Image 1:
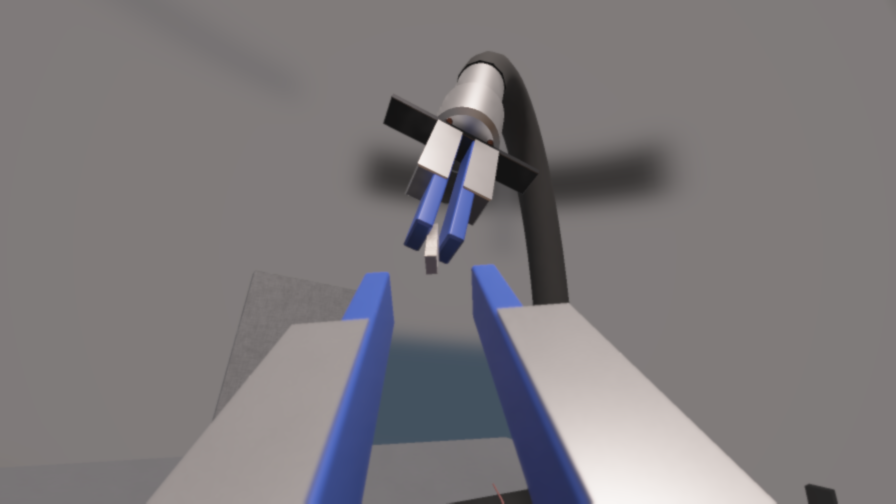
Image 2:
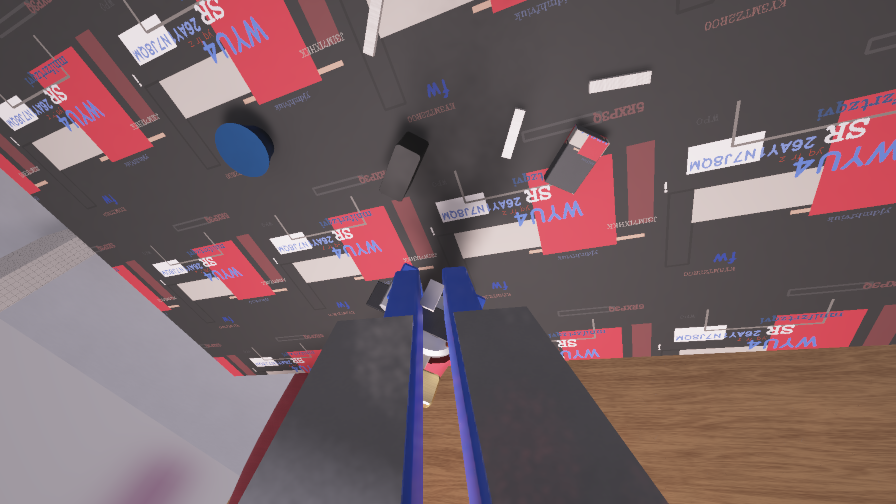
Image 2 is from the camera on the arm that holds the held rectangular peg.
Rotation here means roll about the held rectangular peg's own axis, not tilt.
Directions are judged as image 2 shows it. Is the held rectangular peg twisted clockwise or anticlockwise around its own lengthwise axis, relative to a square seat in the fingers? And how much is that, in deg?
Clockwise, 29 degrees
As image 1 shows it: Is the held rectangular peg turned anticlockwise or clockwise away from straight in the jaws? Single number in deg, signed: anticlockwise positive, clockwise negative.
29
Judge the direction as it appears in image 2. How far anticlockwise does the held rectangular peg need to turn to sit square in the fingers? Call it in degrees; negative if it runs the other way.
29
